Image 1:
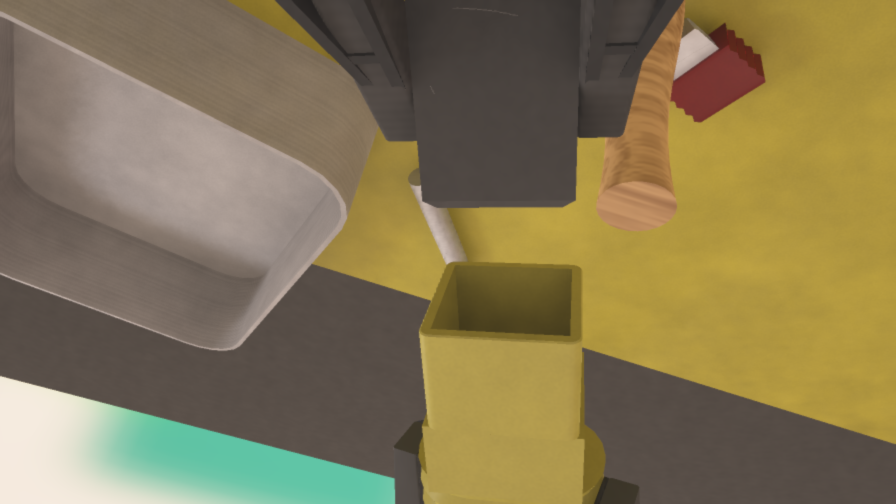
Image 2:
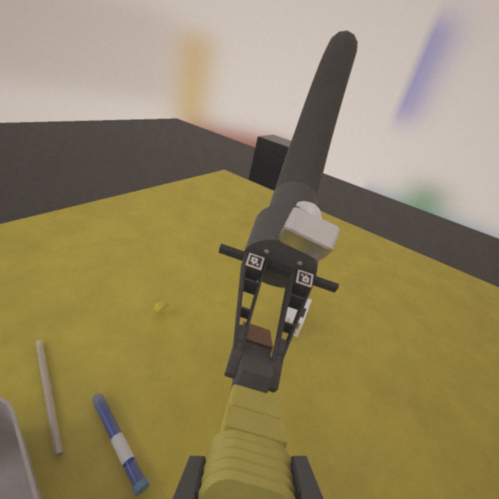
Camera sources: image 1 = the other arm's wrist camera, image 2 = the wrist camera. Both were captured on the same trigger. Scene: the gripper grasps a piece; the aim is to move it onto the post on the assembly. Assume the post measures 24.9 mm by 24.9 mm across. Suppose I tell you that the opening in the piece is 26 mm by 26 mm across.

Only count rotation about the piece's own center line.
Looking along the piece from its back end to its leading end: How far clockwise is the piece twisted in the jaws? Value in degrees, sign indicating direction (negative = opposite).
16.1

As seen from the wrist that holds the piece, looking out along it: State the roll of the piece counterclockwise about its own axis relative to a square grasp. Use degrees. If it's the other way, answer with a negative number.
-16.1

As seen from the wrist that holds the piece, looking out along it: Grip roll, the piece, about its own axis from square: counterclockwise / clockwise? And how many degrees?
16.1° clockwise

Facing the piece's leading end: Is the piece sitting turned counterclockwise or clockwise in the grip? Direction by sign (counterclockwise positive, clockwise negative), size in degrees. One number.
16.1
